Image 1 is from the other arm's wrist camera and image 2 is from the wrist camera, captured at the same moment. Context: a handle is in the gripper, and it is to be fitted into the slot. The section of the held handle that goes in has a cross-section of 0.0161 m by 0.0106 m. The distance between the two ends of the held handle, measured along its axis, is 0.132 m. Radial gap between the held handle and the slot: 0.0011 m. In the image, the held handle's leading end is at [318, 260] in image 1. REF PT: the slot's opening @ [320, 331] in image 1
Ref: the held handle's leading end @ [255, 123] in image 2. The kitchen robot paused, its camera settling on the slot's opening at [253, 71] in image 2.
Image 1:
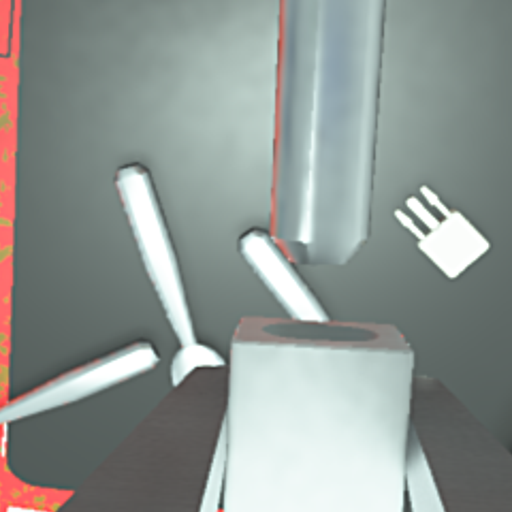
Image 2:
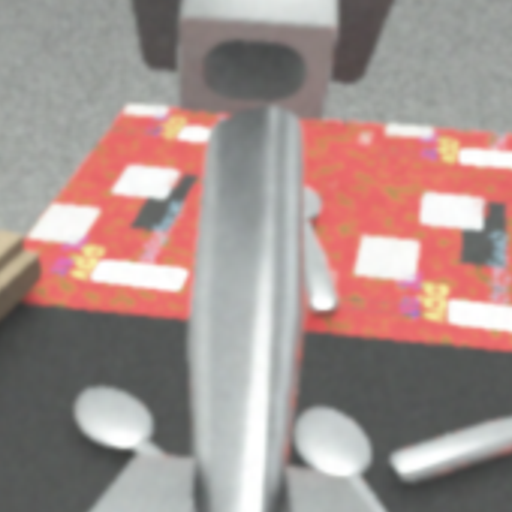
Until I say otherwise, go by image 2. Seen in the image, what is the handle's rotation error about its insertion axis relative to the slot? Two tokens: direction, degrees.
anticlockwise 23
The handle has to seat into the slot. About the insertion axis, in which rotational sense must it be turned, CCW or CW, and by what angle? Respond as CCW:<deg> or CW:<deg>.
CW:23
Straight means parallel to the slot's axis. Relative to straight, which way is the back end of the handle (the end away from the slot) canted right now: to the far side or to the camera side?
Camera side
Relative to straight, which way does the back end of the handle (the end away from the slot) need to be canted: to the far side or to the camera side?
Far side
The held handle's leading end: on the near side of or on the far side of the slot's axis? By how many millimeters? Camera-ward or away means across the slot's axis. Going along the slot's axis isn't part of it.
far side, 2.2 mm
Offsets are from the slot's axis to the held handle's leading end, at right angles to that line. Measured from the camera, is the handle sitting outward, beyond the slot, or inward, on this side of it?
Outward
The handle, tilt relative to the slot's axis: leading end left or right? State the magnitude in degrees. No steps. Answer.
0 deg
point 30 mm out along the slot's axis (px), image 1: [331, 137]
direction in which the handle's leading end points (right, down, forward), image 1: [-0.04, 0.98, 0.19]
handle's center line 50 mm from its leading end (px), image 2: [244, 345]
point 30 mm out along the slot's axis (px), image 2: [246, 195]
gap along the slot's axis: 10.9 mm
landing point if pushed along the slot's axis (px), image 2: [257, 81]
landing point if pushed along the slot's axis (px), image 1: [314, 328]
